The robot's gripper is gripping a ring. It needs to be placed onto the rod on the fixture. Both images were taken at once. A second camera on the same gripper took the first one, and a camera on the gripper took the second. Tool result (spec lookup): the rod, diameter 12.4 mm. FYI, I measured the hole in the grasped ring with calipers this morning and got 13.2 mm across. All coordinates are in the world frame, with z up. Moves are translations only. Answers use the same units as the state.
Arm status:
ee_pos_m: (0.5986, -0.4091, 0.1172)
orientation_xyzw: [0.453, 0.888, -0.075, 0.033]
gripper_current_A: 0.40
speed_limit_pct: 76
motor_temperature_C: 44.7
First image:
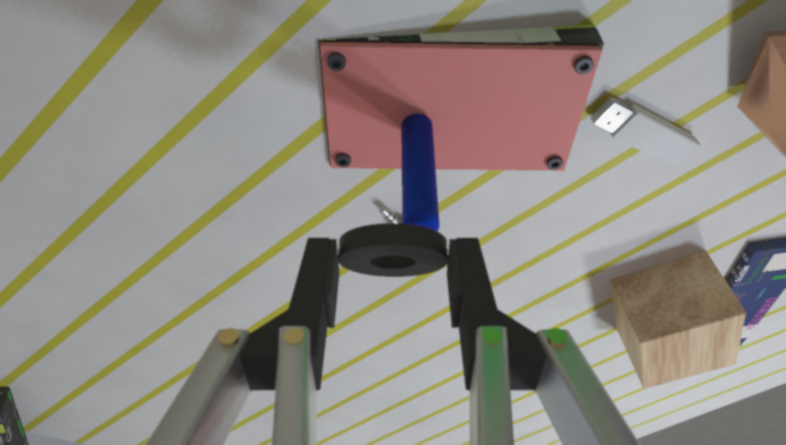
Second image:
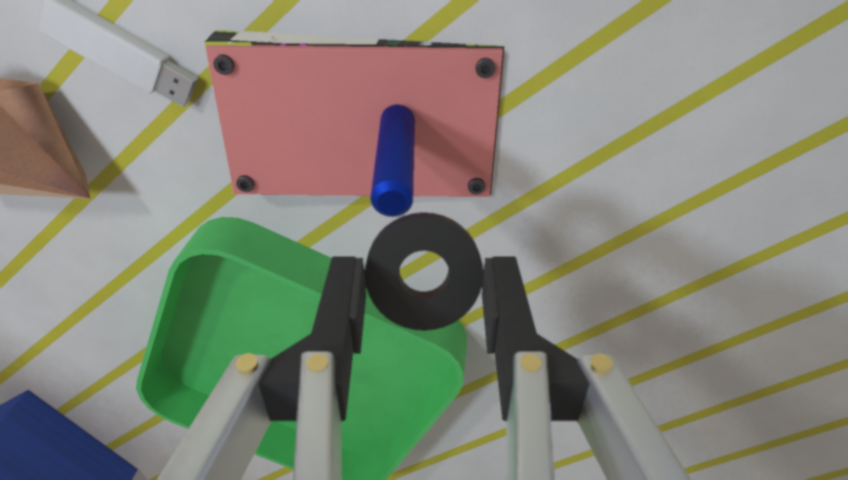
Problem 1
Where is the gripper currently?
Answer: (0.5986, -0.4091, 0.1172)
